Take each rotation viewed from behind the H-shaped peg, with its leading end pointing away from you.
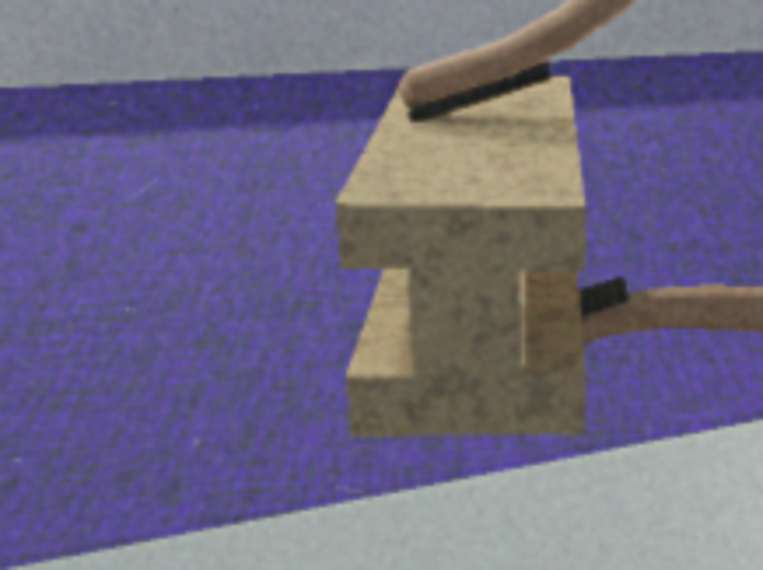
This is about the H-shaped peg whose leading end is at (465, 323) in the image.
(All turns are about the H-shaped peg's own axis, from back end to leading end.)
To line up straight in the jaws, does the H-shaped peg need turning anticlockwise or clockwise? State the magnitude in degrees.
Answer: Clockwise, 19°
